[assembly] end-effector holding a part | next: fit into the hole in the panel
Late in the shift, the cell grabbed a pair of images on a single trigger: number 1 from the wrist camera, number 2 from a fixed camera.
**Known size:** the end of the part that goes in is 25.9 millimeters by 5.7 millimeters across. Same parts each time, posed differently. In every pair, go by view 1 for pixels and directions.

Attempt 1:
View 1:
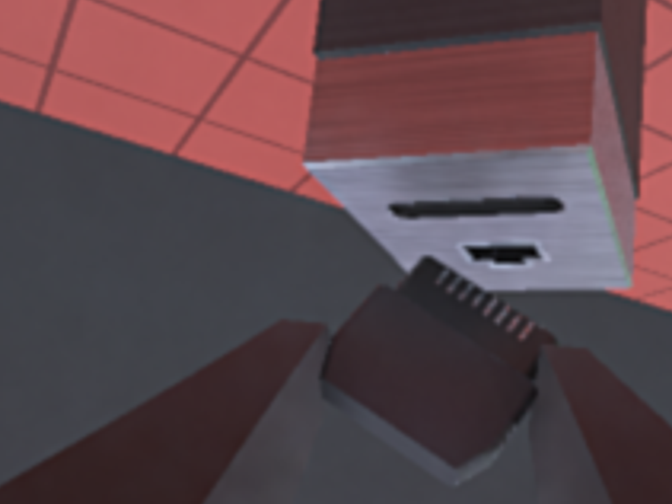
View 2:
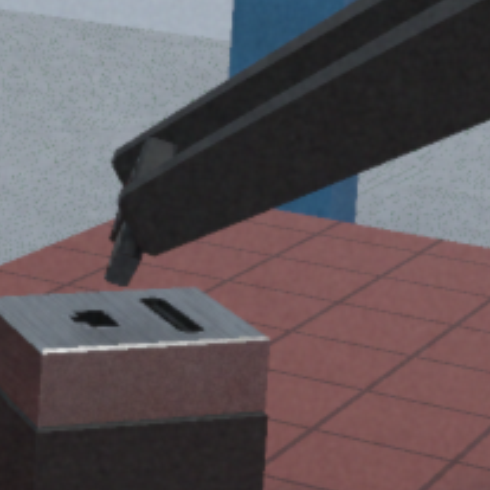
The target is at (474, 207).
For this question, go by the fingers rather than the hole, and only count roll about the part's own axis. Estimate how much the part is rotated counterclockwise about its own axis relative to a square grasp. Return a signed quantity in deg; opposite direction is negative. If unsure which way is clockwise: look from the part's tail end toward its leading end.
-4

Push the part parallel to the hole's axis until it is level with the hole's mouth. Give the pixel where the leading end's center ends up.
(494, 240)

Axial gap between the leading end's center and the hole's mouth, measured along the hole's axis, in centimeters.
1.1 cm

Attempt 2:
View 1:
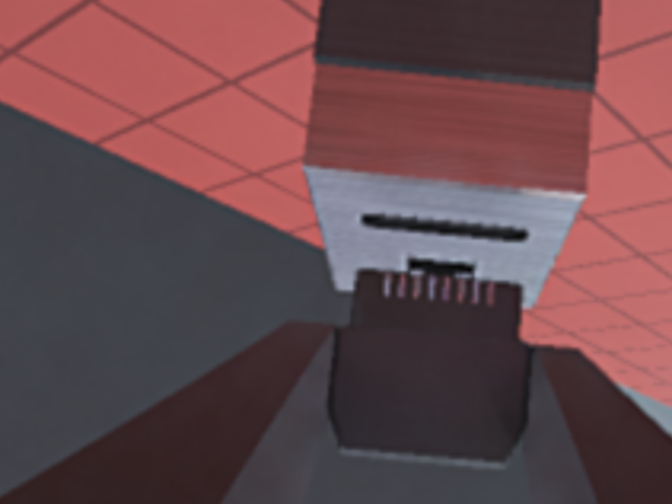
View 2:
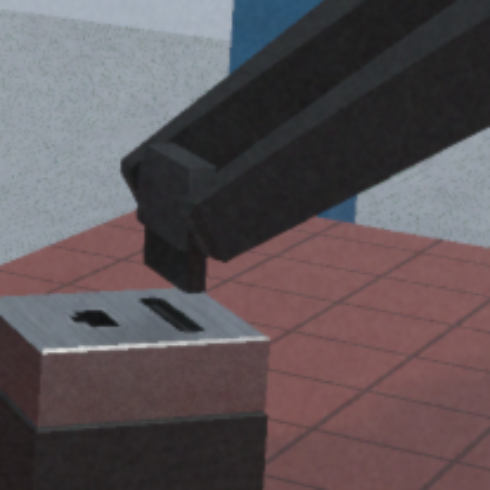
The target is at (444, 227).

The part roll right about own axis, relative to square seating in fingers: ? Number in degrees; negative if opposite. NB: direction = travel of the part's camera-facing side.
0

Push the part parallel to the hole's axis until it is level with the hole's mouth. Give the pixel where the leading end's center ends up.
(444, 227)

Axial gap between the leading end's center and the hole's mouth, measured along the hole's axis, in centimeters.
0.9 cm

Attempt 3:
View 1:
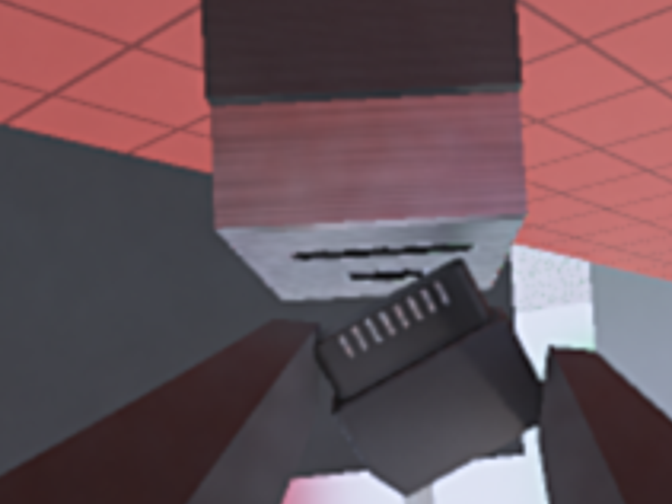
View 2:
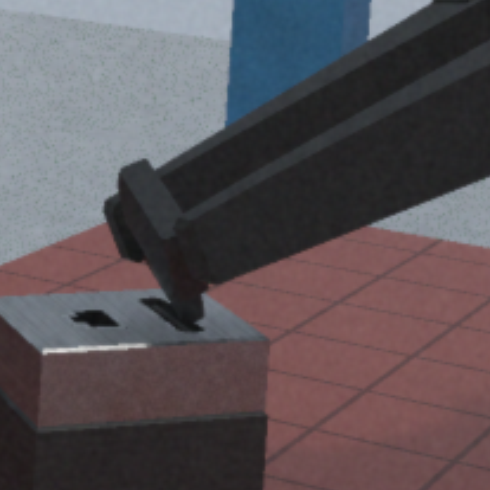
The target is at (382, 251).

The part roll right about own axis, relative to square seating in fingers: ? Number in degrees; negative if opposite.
11

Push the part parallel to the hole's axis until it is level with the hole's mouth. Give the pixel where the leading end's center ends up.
(381, 252)

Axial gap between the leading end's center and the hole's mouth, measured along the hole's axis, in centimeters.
0.7 cm

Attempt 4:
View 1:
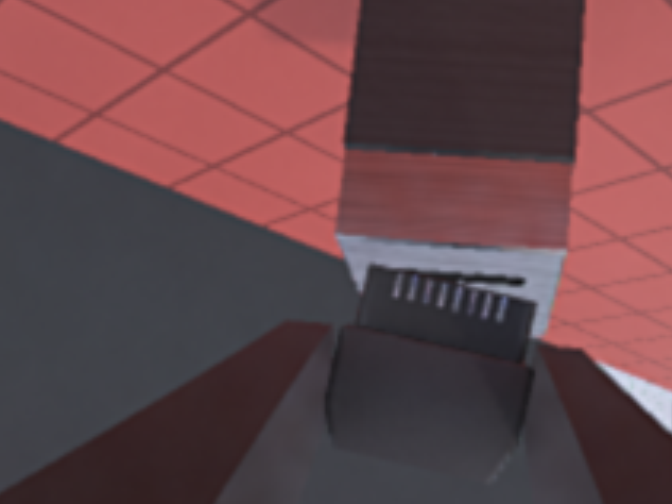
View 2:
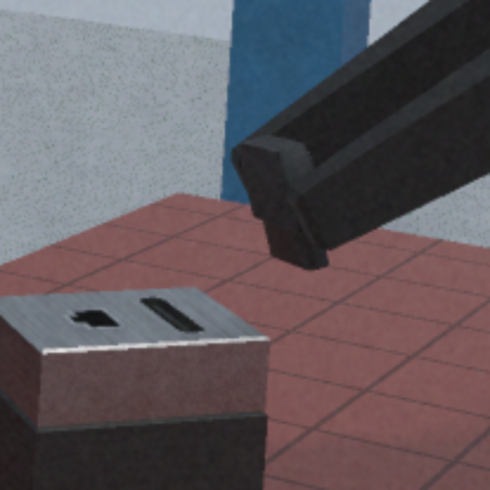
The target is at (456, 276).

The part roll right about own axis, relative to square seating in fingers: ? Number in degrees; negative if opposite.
-1

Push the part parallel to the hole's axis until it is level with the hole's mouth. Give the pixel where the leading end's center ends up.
(460, 211)

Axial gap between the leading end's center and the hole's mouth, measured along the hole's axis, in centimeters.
1.2 cm
